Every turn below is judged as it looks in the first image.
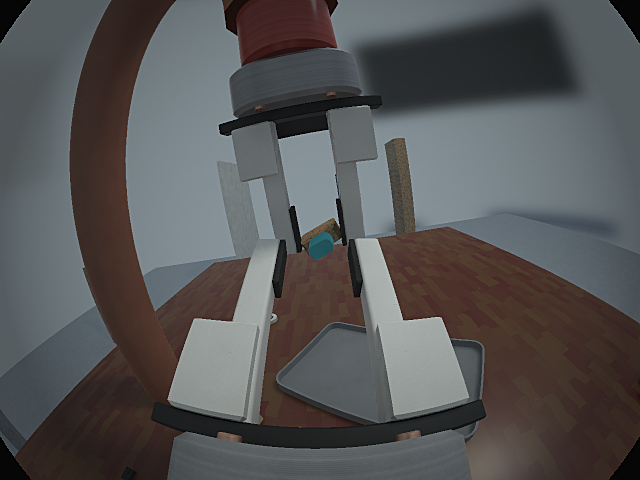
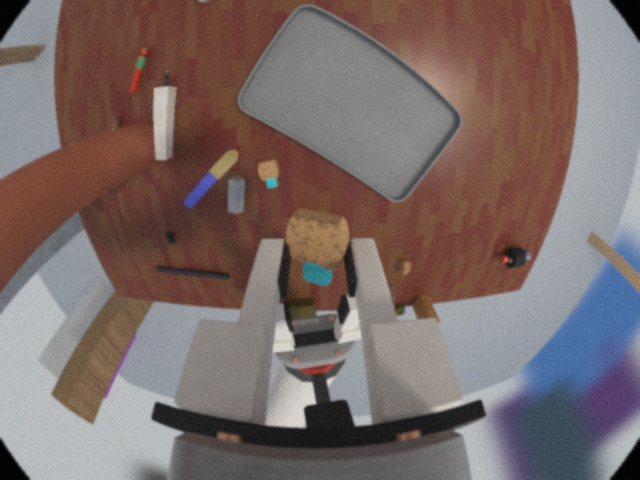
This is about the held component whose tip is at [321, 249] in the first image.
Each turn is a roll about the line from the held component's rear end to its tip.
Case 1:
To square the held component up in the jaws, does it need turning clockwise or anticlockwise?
Clockwise
